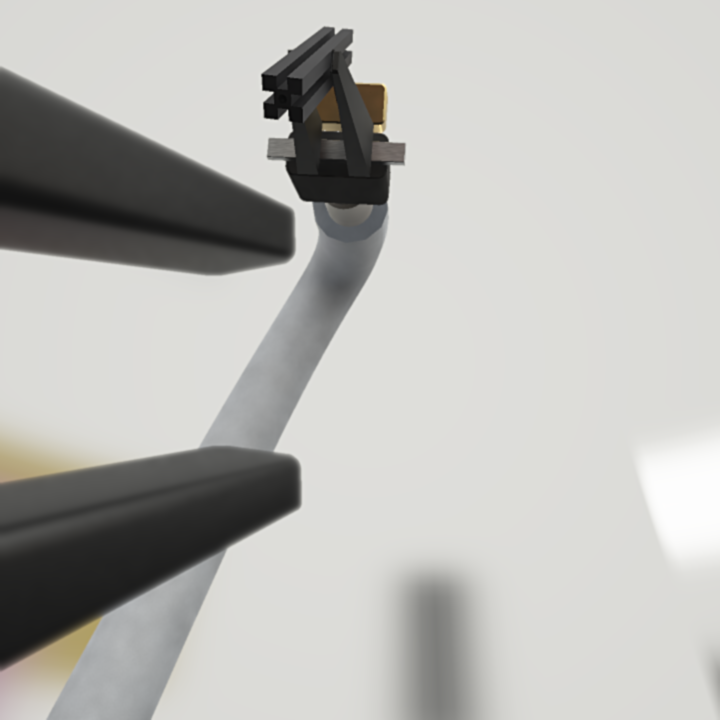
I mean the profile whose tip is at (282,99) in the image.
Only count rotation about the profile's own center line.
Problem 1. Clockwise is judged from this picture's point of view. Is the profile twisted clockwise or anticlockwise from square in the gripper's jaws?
Clockwise
